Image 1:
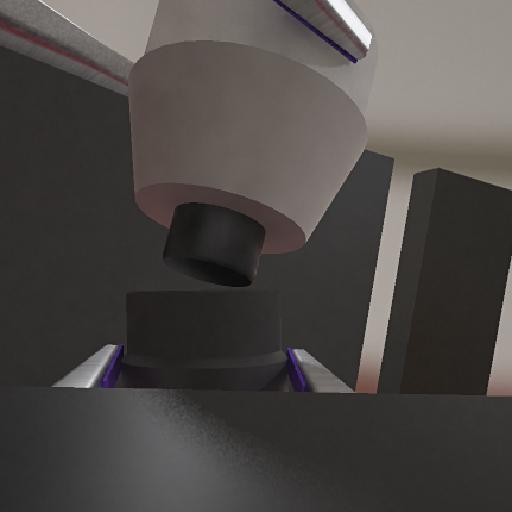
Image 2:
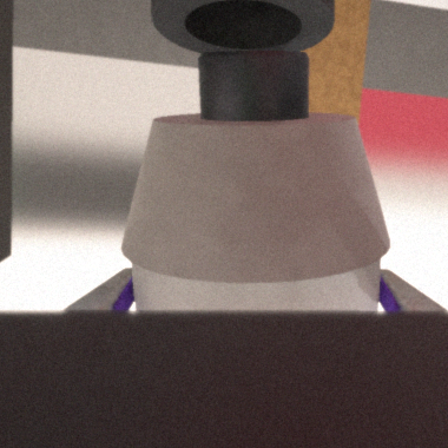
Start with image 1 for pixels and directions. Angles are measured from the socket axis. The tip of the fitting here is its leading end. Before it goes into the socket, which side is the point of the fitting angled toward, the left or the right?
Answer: It's angled toward the left.
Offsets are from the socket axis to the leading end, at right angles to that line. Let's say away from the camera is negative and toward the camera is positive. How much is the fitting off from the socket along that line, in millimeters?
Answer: -2.8 mm
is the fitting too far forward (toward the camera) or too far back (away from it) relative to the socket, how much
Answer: too far back, 2.8 mm
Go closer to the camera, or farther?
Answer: Closer.
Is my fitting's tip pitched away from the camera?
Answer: No.
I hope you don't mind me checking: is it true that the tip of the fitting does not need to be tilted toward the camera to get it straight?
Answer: Yes
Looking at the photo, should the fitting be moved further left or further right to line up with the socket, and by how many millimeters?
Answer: Further left, 0.8 mm
